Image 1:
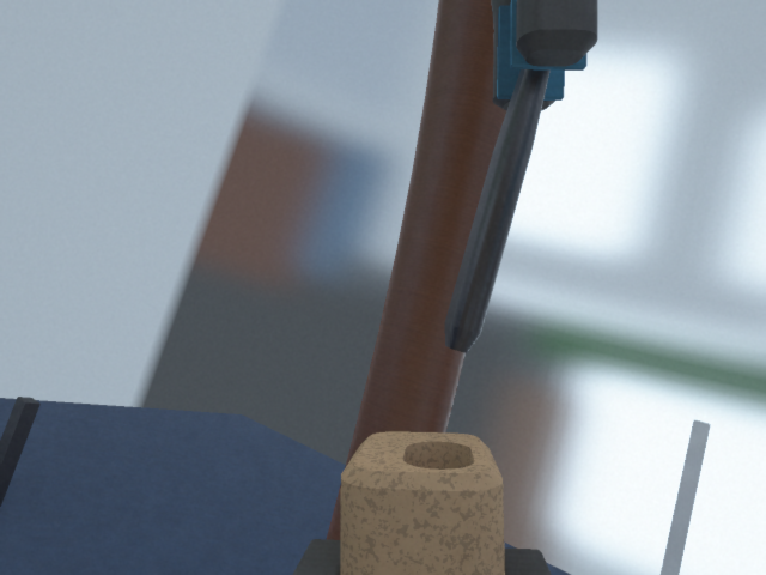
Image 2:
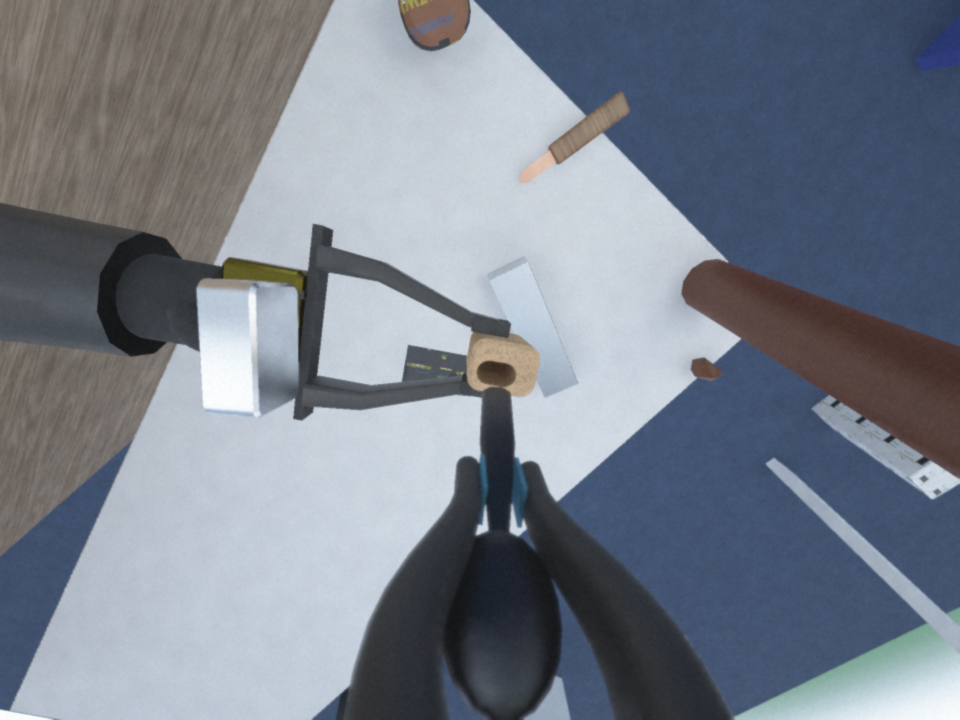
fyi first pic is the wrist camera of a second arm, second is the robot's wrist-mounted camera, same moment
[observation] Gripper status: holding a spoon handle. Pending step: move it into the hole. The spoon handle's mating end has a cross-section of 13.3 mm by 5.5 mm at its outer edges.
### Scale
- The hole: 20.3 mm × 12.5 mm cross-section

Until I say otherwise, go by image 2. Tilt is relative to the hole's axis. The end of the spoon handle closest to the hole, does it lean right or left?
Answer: It leans right.
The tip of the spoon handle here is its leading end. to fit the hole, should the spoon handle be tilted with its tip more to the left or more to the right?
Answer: left
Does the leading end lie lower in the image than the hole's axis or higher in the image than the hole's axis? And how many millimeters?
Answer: Lower, 3 mm
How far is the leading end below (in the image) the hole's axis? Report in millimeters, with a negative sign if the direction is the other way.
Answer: 3
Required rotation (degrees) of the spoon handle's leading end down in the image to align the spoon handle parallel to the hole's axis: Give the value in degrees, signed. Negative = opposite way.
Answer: 16
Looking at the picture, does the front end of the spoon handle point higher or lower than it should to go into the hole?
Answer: higher
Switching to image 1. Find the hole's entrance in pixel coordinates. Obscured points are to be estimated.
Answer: (438, 453)
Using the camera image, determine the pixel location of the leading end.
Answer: (455, 349)
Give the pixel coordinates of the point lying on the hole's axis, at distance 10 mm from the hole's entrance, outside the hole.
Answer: (437, 398)
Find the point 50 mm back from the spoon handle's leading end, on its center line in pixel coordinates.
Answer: (528, 92)
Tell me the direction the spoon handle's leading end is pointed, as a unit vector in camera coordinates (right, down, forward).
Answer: [-0.28, 0.96, -0.03]
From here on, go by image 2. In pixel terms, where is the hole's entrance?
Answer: (496, 373)
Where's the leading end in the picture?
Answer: (496, 389)
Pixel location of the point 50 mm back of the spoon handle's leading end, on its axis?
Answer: (497, 465)
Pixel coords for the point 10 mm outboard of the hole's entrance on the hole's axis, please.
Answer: (498, 378)
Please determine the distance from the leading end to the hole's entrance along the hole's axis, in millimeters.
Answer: 19 mm
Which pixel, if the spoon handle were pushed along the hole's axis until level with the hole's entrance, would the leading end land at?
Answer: (493, 380)
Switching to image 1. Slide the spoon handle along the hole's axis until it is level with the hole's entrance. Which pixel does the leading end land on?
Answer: (457, 455)
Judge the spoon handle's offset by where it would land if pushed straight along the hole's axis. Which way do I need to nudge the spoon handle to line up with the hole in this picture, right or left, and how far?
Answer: Left, 3 mm
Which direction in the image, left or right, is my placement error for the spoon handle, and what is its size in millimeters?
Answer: Right, 3 mm
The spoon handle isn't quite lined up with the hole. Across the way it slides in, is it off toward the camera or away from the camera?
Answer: toward
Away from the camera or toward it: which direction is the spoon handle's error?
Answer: Toward the camera.
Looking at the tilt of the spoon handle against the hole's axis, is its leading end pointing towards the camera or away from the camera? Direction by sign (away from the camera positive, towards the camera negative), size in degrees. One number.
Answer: 1
